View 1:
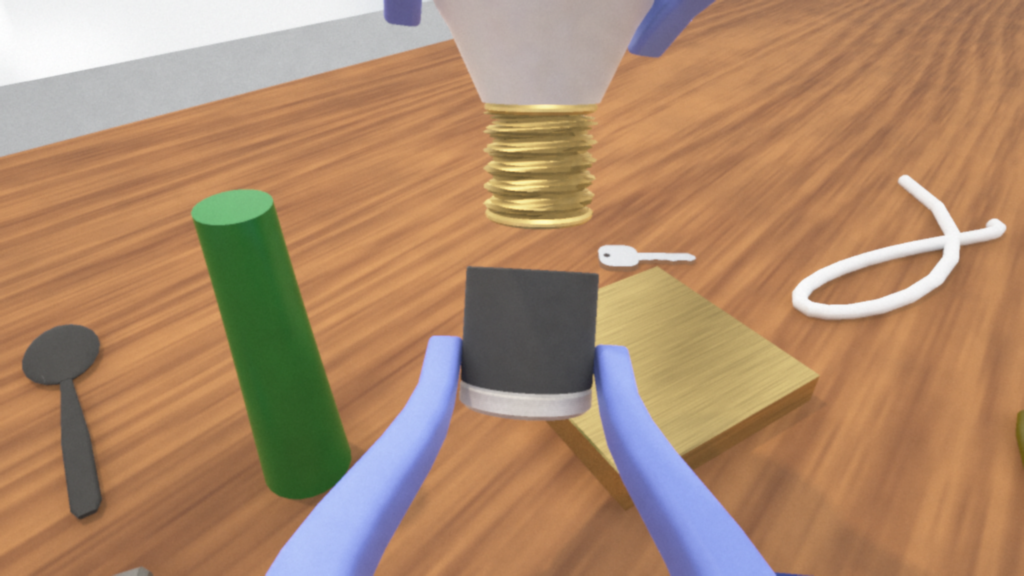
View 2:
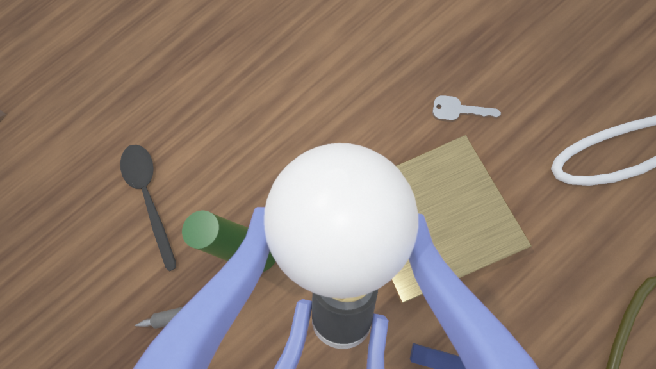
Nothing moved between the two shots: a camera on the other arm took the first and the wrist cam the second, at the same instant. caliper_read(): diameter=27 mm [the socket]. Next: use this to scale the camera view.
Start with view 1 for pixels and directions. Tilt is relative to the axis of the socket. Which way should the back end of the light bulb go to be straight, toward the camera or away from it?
Away from the camera, by 18.5°.

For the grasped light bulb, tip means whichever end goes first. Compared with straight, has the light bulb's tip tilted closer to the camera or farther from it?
Farther from the camera.

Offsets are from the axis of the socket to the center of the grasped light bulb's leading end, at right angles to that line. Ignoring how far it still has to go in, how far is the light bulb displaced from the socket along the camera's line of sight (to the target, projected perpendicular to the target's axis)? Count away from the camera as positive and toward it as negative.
-3.4 mm

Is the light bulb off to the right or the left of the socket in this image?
The right

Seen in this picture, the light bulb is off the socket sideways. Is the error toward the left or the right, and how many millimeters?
Toward the right, 0.7 mm

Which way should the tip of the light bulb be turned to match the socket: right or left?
Left

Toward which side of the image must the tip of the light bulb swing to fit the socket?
Left

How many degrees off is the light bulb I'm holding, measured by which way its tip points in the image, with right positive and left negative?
2.1°
